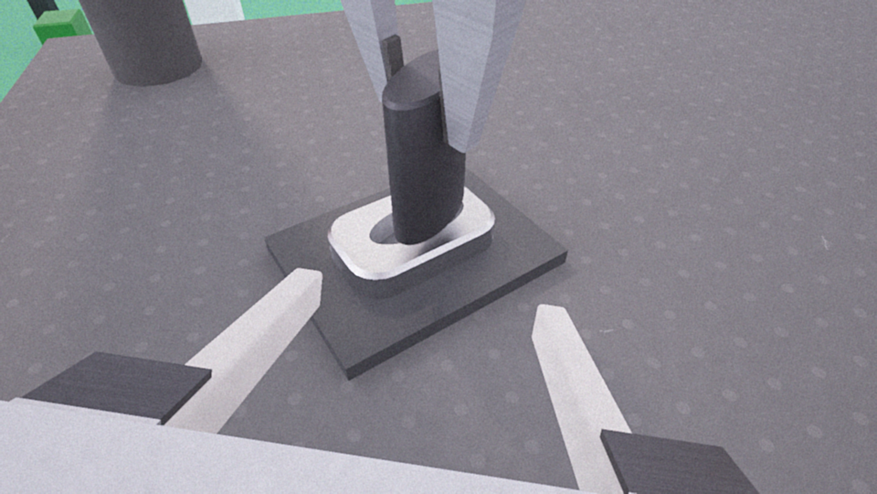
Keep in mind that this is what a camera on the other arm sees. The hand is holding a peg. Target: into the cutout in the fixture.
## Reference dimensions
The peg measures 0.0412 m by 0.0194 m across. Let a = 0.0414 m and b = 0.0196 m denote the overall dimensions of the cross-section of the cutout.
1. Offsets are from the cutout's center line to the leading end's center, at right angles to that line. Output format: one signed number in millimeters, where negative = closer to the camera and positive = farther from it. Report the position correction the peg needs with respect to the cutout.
7.8
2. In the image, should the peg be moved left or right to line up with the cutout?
Left
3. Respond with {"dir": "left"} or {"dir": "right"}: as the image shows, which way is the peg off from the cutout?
{"dir": "right"}
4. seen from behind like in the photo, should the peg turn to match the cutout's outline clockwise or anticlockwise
clockwise
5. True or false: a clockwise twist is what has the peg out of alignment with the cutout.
False
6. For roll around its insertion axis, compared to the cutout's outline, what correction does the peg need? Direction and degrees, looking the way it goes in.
Clockwise 30.3°
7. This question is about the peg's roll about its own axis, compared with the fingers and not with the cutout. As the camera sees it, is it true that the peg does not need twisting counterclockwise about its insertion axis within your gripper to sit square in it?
Yes
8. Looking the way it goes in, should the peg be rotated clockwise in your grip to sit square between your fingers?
Yes
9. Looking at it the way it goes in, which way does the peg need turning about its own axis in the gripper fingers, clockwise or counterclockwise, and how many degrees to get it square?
22.4° clockwise
